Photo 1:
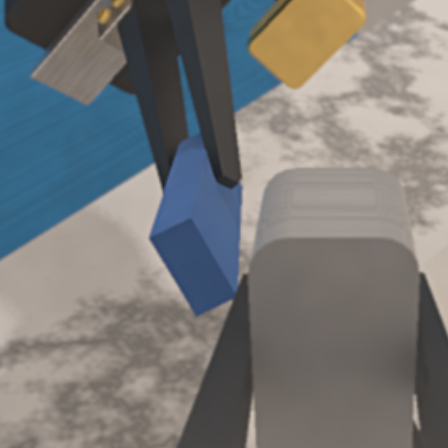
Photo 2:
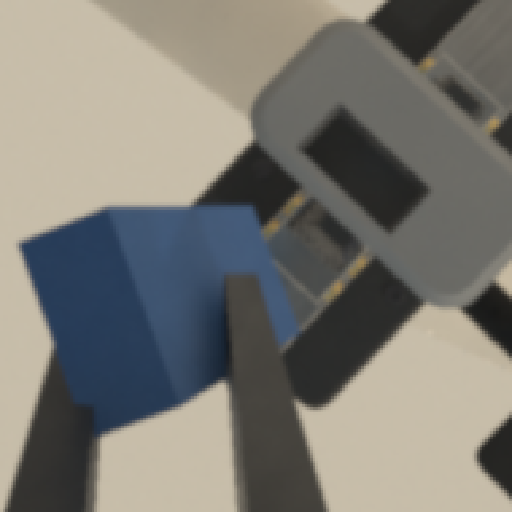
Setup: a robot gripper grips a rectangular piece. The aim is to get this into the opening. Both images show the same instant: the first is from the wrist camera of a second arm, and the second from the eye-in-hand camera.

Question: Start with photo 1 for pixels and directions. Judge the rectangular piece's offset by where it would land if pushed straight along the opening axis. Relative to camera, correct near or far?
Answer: Near

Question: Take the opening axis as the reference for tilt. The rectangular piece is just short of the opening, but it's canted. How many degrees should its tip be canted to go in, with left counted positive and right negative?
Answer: +4°

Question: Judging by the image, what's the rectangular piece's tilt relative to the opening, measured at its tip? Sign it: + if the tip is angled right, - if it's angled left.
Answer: 4°

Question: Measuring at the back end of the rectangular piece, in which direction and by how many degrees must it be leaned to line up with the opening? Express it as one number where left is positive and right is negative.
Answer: -4°

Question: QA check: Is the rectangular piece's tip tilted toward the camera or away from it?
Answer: The tip is tilted 6° toward the camera.

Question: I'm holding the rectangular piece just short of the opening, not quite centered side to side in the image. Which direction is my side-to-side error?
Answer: Leftward.
